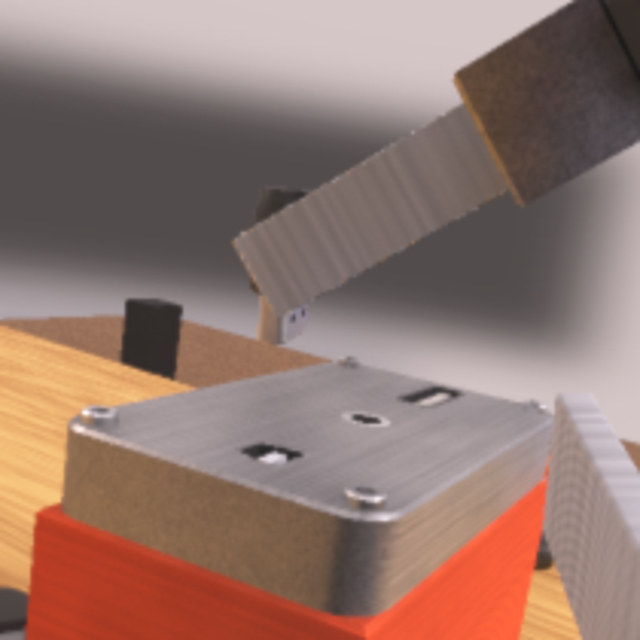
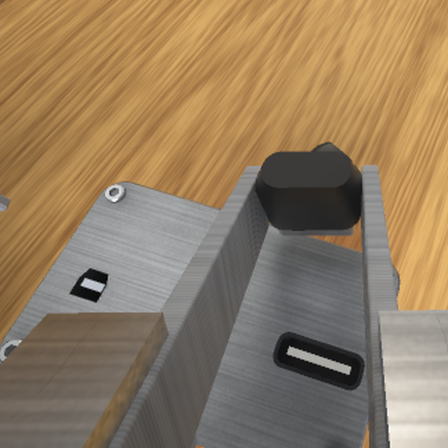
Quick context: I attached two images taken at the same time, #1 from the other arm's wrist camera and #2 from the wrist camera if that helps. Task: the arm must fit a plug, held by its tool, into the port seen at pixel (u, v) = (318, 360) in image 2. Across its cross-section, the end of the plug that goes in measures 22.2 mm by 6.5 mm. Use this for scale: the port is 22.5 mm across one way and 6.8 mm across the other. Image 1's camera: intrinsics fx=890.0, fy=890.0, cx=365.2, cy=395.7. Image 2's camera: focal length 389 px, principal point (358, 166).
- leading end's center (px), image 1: (283, 335)
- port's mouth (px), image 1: (432, 396)
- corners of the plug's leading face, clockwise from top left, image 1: (255, 342), (281, 326), (308, 329), (284, 345)
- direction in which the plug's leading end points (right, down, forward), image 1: [-0.08, 0.97, 0.24]
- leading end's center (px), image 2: (317, 225)
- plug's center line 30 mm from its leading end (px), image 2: (307, 173)
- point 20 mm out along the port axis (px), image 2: (315, 358)
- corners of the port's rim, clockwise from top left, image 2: (284, 334), (362, 360), (355, 387), (274, 360)
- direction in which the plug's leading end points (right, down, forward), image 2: [-0.01, 0.52, 0.85]
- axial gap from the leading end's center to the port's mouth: 7.8 mm
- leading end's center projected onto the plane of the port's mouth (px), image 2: (318, 233)
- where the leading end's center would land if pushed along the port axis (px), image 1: (278, 369)
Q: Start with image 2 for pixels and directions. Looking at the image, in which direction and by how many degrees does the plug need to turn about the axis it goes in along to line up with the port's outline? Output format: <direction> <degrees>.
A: clockwise 17
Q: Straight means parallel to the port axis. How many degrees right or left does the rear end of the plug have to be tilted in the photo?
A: 2° right.
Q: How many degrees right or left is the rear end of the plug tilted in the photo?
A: 2° left.
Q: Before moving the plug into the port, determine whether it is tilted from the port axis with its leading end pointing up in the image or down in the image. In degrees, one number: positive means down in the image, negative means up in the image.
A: 4
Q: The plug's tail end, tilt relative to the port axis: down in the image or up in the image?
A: up
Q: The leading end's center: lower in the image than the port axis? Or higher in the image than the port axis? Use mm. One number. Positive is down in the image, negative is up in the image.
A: -35.2
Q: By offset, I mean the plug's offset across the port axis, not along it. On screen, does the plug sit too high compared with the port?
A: Yes
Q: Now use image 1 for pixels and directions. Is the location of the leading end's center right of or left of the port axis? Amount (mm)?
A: left, 35.0 mm
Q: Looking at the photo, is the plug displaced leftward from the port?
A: Yes
